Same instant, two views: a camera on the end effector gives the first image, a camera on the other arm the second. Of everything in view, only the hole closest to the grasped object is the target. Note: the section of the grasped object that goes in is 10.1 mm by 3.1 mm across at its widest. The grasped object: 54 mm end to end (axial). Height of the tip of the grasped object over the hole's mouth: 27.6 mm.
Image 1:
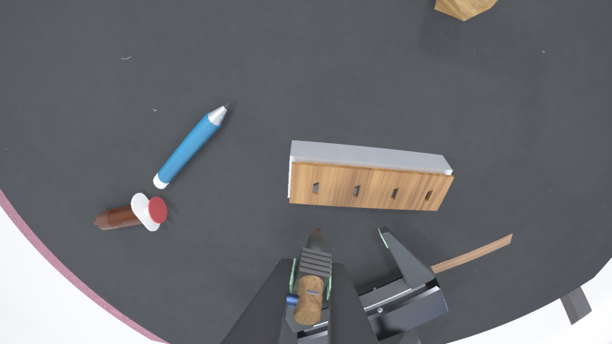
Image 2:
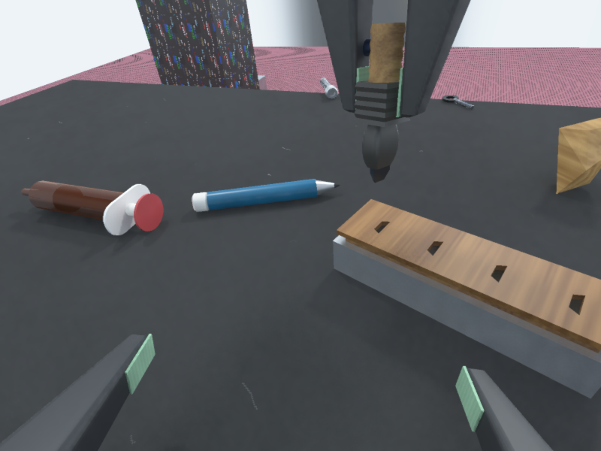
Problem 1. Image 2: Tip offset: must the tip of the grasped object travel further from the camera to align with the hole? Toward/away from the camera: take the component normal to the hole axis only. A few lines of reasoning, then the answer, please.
Image 2: tip at [377, 180], hole at [381, 226]
Image 1: tip at [315, 230], hole at [315, 188]
Let g be the gap along the axis, d the offset away from image 2's camera, and s the offset to the right in image 2
s ≈ -2.6 mm
In image 2 it looks 18.0 mm out along the axis: 0.79 g + 0.62 d + 0.01 s = 18.0
In image 1 it looks 22.8 mm out along the axis: 0.65 g - 0.71 d - 0.28 s = 22.8
Solving: g = 27.5 mm, d = -5.9 mm
Final answer: yes
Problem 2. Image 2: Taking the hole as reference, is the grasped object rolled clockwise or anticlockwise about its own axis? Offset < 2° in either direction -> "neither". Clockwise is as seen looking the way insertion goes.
clockwise
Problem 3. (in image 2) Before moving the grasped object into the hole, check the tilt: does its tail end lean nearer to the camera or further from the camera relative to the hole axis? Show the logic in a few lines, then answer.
If it were straight, the grasped object would be seen about 59° from end-on
It's seen about 70° from end-on
Its tail end leans 70 - 59 = 11° further from the camera, so its tip points nearer to the camera
Final answer: further
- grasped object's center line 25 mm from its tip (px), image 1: [312, 264]
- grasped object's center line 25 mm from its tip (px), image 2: [382, 115]
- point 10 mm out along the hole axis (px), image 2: [382, 208]
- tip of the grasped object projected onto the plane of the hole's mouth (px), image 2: [374, 234]
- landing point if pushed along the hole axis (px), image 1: [315, 196]
